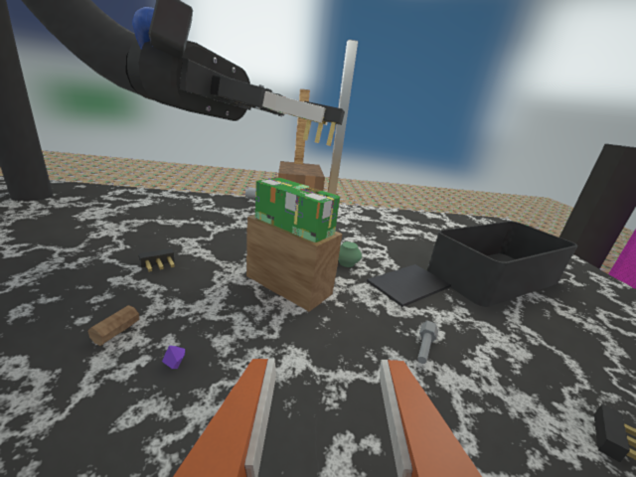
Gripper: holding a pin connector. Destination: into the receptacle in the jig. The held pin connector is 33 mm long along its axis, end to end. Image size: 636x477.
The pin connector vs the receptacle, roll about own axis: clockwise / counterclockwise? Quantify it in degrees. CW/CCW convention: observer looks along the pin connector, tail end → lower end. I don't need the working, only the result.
20° counterclockwise

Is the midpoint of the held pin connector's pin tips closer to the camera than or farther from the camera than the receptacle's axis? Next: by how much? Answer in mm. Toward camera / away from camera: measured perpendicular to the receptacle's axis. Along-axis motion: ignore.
Unclear from this view: probably between 8.0 mm closer and 8.0 mm farther. A closer look or another angle would help.

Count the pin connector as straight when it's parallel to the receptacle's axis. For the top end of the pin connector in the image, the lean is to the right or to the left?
right

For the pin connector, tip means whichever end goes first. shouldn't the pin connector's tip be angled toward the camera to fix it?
no

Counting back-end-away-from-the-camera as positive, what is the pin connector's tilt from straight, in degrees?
9 degrees

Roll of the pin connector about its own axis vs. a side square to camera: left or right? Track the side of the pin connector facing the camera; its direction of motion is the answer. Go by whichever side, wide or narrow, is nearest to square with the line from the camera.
left
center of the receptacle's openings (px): [316, 192]
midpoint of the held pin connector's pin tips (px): [316, 142]
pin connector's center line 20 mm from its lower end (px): [321, 121]
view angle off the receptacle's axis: 74°
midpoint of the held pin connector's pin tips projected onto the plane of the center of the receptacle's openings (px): [311, 190]
